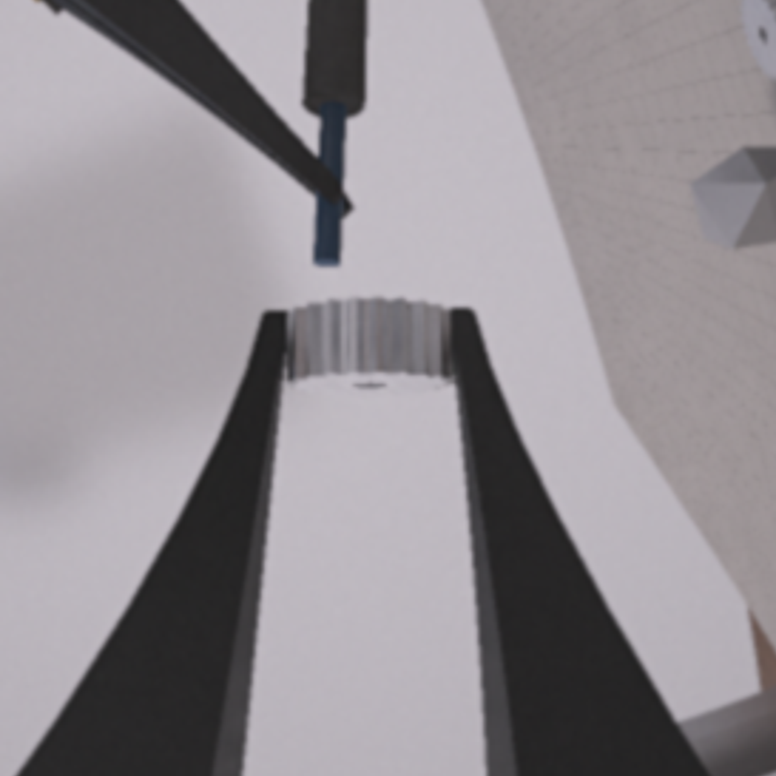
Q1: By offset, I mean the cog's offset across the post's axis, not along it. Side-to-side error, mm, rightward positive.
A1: 8 mm
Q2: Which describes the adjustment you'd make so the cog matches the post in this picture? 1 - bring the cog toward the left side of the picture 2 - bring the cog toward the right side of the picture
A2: 1
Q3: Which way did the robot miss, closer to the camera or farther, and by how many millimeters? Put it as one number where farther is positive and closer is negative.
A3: -5 mm
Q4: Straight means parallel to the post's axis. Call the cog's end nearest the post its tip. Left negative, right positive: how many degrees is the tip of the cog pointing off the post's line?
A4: -2°
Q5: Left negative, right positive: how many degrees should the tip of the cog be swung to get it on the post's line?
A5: 2°
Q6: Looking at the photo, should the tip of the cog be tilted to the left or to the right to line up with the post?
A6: To the right.
